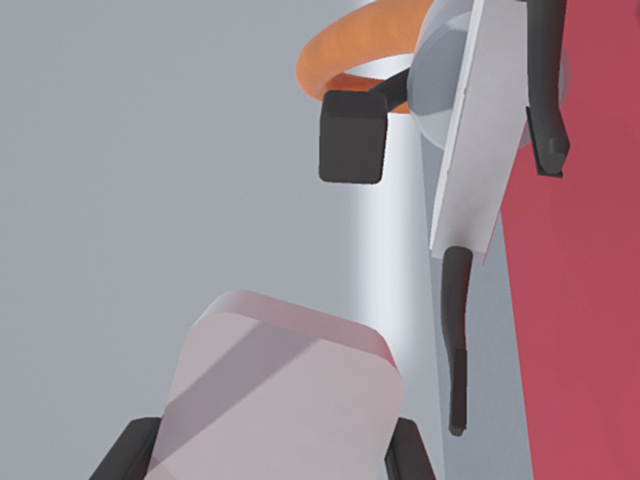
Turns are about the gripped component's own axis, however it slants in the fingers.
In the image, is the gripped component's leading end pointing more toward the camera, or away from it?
Away

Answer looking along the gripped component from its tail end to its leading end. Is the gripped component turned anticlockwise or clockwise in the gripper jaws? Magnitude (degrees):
Clockwise, 17°
